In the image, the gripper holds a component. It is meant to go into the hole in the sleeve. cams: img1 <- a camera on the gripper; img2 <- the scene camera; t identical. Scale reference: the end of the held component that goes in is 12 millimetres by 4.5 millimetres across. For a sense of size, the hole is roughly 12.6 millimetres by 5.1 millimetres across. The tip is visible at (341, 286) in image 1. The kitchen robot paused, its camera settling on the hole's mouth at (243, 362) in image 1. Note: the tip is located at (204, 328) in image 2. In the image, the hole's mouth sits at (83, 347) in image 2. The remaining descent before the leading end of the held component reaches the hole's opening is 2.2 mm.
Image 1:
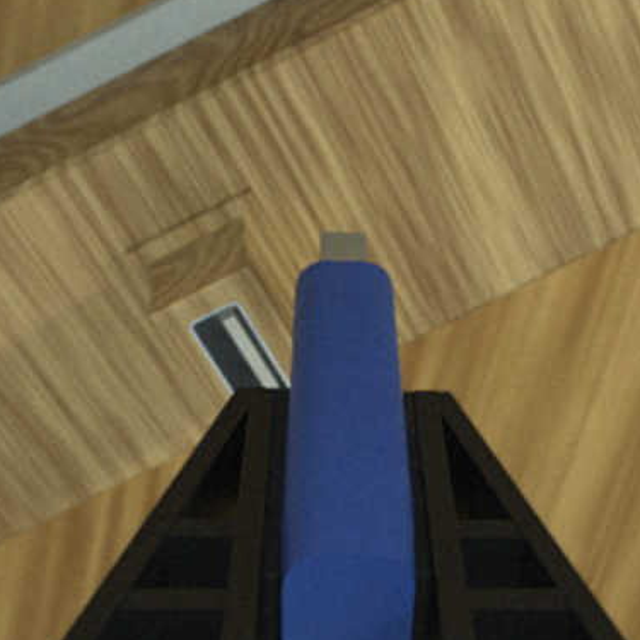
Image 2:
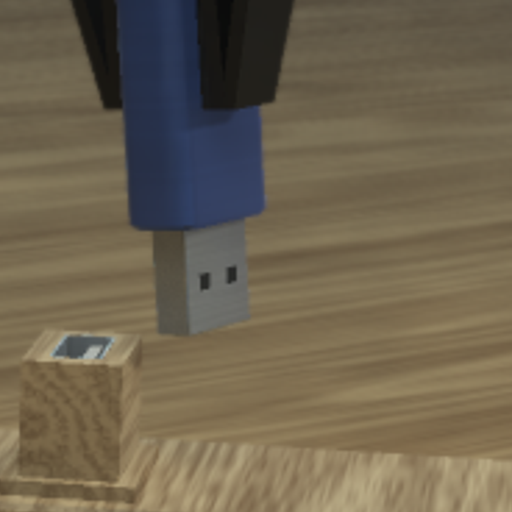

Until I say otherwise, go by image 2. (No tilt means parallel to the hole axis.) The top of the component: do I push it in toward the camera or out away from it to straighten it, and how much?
In toward the camera, 2 degrees
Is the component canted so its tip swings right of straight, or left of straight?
Right
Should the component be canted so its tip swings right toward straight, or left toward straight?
Left
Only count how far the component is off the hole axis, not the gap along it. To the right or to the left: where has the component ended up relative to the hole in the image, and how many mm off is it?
To the right, 13.3 mm
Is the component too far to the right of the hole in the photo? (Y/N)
Y
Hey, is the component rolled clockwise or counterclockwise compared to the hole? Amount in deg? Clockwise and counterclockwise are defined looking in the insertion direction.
Clockwise, 28°
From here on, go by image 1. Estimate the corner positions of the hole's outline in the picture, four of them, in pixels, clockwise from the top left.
(190, 325), (235, 303), (294, 397), (251, 418)
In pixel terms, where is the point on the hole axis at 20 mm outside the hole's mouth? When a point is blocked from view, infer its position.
(251, 470)
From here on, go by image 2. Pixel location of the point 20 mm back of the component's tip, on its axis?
(194, 149)
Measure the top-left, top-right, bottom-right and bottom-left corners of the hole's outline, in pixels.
(67, 335), (113, 338), (98, 359), (52, 356)
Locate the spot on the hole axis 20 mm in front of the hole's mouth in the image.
(88, 169)
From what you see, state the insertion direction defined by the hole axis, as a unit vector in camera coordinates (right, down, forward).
[-0.01, 0.98, 0.17]
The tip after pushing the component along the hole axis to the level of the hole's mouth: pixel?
(203, 347)
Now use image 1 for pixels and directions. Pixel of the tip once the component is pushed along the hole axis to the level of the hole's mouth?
(339, 276)
